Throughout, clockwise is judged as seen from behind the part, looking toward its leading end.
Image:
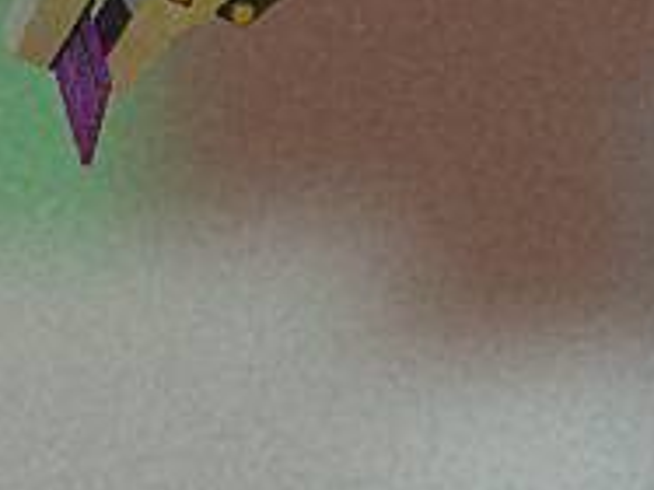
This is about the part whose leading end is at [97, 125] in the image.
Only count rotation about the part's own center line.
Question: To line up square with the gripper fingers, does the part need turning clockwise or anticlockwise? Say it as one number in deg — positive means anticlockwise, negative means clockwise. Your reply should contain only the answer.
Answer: +23.4

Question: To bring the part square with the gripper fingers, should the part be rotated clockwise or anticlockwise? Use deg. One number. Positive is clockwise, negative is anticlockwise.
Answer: -23.4
